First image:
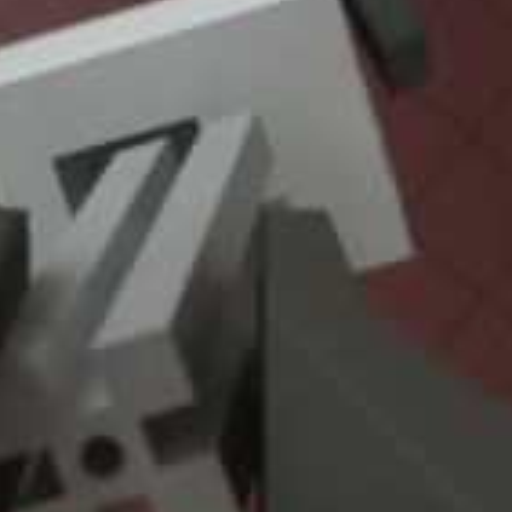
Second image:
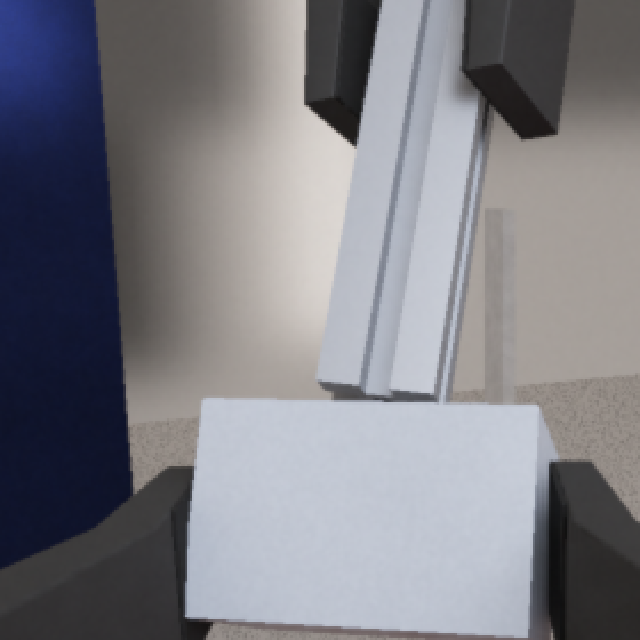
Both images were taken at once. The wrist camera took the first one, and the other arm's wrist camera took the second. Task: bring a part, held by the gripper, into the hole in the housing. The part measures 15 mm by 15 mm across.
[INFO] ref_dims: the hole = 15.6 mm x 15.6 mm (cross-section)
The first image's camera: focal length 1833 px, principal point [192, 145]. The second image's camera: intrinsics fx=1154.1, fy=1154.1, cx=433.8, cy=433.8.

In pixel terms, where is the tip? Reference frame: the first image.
[211, 199]
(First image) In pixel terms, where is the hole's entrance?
[146, 208]
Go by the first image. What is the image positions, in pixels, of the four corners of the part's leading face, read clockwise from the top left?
[116, 153], [256, 107], [306, 245], [167, 288]
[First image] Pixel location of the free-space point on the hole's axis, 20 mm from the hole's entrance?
[131, 263]
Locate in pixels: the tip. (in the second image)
[384, 401]
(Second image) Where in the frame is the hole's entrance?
[436, 433]
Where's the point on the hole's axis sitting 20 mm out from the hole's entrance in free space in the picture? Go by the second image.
[446, 285]
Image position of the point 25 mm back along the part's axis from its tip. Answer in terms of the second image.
[413, 221]
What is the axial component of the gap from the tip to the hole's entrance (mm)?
4.0
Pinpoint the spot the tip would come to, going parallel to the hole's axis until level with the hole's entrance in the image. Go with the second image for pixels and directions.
[381, 431]
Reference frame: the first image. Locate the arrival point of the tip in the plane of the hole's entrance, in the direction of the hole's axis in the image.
[212, 189]
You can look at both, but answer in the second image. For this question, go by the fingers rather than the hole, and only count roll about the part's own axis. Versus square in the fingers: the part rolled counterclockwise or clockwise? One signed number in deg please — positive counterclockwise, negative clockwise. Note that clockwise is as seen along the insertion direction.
19.7
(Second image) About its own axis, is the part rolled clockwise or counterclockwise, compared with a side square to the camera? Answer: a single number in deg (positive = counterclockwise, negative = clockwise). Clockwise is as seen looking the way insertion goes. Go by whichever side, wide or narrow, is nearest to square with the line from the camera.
-11.8
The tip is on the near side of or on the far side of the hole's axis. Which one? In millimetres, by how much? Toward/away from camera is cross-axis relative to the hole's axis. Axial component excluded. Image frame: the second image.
1.6 mm to the far side
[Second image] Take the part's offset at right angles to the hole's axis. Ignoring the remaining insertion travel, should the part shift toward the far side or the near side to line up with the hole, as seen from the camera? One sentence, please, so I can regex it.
It should shift toward the near side.
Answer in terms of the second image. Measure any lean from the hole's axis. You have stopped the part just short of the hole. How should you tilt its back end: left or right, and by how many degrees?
Left, 4.9°
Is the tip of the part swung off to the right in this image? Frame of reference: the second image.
No.
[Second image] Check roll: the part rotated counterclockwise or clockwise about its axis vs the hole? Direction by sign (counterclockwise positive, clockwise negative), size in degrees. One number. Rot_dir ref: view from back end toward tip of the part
2.9
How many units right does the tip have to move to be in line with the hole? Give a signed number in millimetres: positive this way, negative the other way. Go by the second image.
7.0
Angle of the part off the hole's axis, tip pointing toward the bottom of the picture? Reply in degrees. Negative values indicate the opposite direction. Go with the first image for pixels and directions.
-1.7
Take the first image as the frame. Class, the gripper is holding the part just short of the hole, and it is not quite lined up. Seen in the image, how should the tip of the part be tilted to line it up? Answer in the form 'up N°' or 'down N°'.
down 1.7°
